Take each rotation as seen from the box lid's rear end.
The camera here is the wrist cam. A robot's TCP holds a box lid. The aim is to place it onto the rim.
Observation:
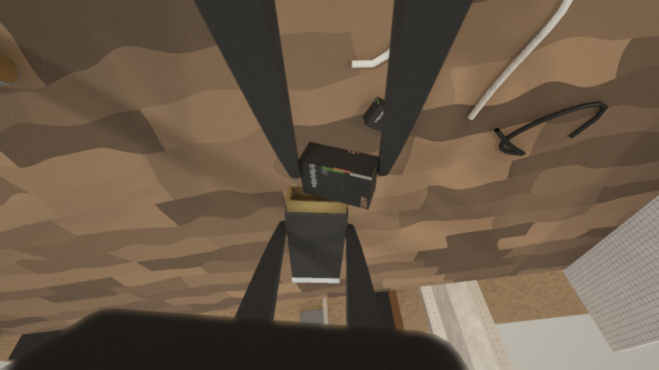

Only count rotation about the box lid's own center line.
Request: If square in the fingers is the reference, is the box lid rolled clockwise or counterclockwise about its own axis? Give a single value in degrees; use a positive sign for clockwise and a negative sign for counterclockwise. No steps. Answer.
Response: +20
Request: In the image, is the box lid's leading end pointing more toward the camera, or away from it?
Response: Away
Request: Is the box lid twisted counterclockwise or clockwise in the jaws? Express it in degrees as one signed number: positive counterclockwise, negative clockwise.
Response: -20
